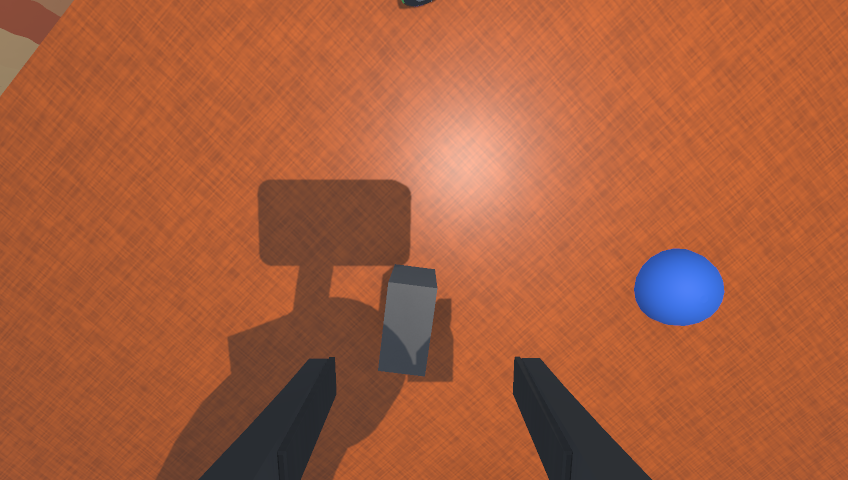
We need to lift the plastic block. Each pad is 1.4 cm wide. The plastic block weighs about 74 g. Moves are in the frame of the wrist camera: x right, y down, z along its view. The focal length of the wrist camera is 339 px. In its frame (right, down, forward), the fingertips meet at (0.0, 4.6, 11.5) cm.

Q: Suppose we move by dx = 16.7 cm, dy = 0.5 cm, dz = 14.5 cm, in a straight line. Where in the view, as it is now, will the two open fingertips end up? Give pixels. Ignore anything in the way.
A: (602, 306) and (680, 306)

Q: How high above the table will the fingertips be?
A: -0.4 cm

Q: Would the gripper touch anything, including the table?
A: Yes

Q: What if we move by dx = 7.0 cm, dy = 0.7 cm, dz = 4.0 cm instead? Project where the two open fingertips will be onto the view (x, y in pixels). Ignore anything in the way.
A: (512, 355) and (643, 355)

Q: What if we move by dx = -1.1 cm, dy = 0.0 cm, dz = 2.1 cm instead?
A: (322, 353) and (471, 353)
